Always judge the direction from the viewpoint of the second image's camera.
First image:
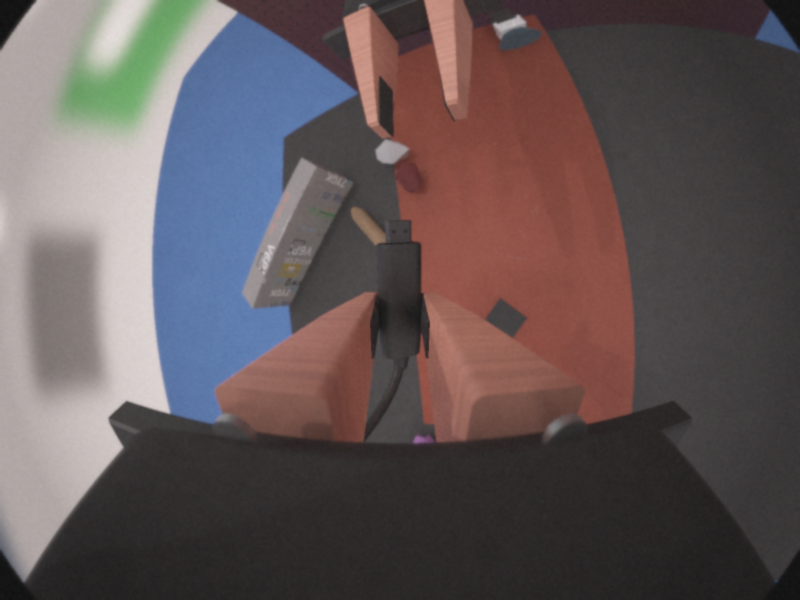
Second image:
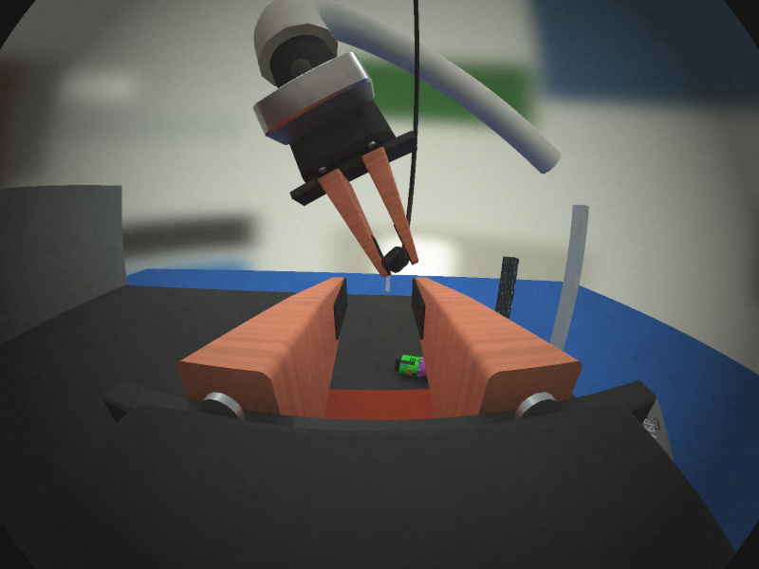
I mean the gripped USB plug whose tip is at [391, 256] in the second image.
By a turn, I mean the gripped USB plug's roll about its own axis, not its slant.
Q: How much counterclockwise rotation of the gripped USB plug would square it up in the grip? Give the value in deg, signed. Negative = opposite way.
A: -18
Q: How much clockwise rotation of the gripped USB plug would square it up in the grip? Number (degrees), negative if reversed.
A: +18
